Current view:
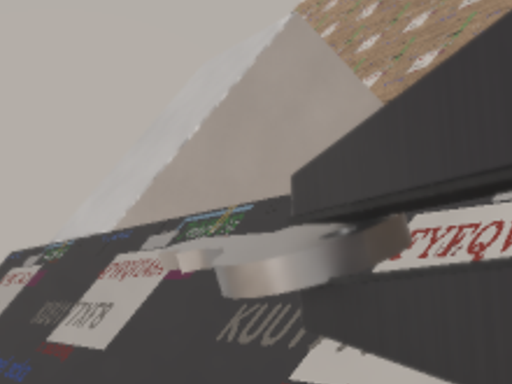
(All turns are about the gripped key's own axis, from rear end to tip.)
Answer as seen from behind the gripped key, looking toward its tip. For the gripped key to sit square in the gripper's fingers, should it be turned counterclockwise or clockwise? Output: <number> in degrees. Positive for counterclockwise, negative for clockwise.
-16
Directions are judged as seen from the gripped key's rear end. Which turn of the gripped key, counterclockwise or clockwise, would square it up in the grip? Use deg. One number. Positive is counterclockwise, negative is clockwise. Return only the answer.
-16
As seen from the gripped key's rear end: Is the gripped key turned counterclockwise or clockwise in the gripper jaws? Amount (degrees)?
counterclockwise, 16°
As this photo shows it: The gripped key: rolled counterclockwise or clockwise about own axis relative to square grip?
counterclockwise
